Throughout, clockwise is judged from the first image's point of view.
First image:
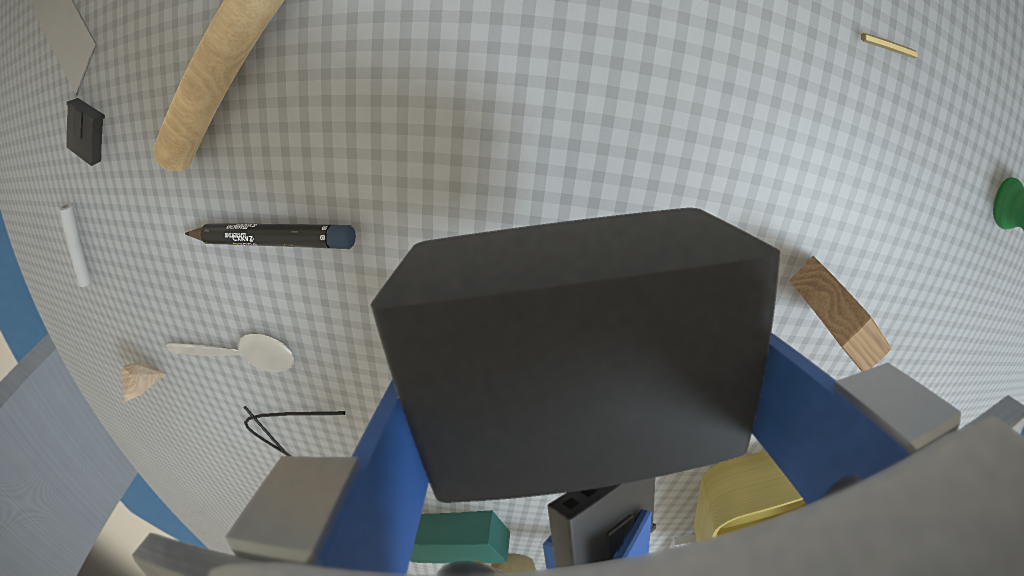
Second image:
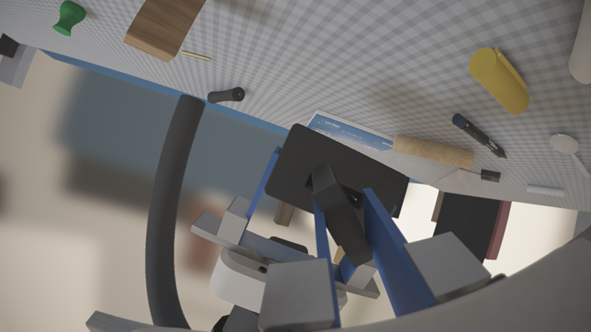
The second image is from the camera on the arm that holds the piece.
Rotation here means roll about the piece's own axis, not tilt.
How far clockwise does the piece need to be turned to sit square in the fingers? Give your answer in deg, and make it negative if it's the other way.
-20.0
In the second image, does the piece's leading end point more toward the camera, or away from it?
away
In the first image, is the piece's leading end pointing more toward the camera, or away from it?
toward
